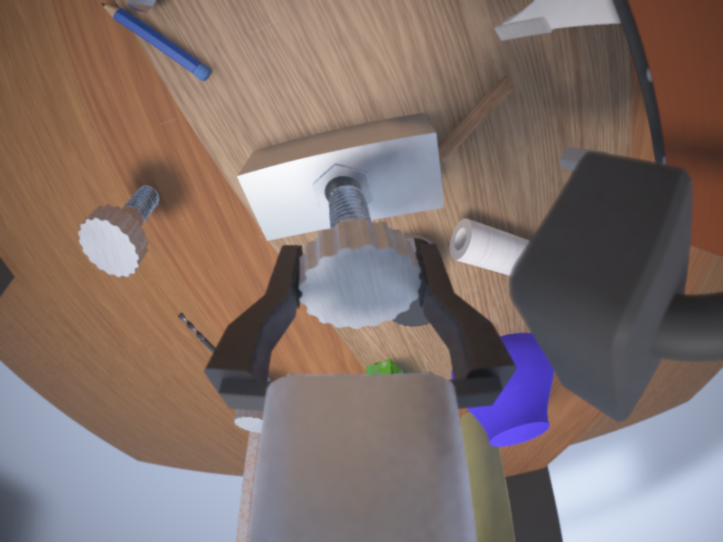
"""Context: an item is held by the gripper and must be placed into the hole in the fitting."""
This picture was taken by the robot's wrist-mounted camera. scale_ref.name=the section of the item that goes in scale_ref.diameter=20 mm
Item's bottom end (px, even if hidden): [346, 200]
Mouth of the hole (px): [343, 192]
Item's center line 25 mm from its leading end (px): [351, 230]
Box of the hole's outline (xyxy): [324, 176, 361, 208]
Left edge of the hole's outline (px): [324, 191]
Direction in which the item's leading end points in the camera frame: [-0.12, -0.71, 0.70]
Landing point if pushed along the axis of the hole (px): [347, 190]
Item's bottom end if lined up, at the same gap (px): [342, 202]
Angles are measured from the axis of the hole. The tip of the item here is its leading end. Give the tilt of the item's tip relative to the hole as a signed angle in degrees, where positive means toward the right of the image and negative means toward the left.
-7°
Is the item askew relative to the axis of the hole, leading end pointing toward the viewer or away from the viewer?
Toward
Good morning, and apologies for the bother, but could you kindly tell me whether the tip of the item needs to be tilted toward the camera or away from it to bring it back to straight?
Away
